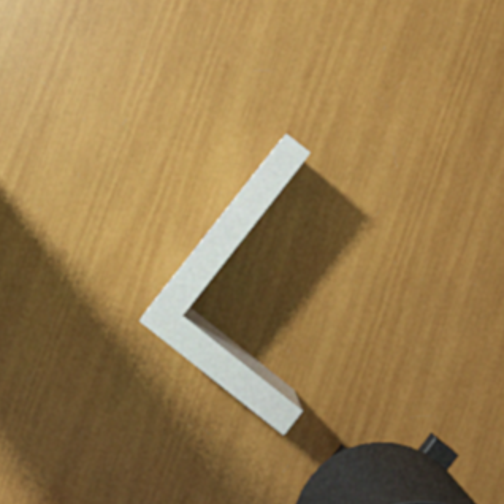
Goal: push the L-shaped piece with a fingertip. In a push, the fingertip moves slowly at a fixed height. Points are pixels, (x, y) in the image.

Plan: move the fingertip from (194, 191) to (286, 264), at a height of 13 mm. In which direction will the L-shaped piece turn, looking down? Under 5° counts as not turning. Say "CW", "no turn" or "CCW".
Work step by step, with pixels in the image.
In the image, it goes mostly right.
The center of mass is at (227, 286).
The push's line passes above the center of mass.
Pushing right, above the center of mass, turns it clockwise.
Answer: CW
